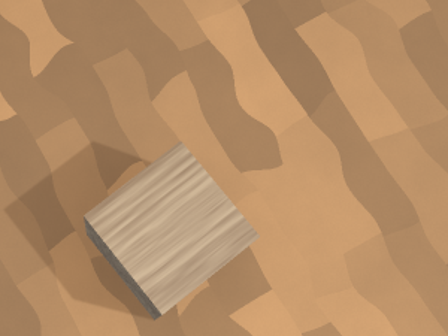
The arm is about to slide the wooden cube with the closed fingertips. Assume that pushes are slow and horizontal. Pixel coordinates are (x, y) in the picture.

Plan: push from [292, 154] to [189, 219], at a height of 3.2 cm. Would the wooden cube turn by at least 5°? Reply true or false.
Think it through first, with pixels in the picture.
In the picture, it goes mostly left.
The center of mass is at [166, 235].
The push's line passes through the center of mass.
Pushing left, through the center of mass, slides it with almost no turn.
Answer: false
